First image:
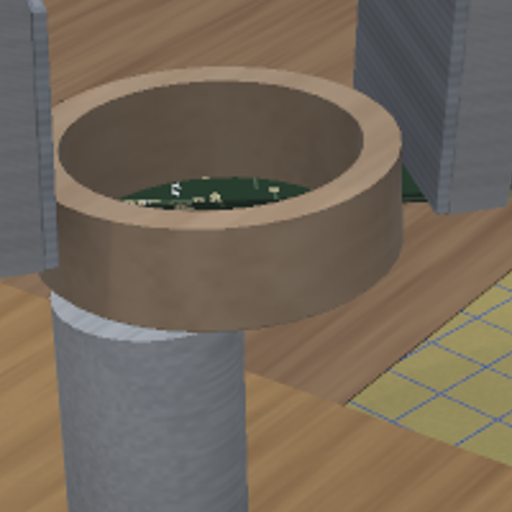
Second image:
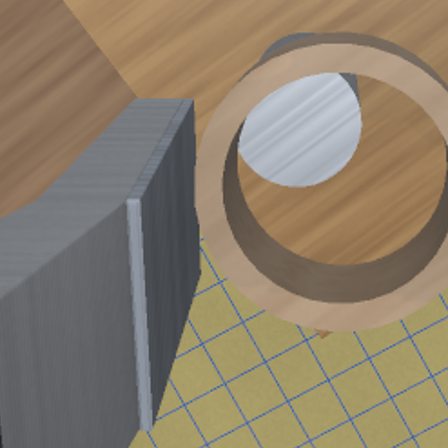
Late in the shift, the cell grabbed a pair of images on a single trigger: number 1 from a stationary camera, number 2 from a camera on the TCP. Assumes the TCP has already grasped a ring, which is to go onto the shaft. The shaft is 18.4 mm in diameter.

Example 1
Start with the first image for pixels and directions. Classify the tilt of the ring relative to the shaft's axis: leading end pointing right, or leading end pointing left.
Right
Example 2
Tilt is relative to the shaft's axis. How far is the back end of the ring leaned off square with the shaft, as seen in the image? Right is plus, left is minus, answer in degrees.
-2°
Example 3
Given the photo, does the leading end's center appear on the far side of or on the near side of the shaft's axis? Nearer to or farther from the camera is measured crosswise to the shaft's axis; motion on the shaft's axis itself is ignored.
Near side
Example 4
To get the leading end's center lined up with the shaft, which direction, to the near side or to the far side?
Far side
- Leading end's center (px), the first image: (219, 242)
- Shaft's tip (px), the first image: (147, 294)
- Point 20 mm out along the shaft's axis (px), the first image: (136, 100)
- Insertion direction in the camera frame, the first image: [-0.05, 0.82, 0.57]
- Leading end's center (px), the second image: (341, 162)
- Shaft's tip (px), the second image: (296, 122)
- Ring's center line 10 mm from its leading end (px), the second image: (338, 188)
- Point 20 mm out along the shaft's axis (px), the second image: (286, 168)
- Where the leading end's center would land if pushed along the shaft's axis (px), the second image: (341, 148)
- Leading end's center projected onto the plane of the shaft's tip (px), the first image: (221, 301)
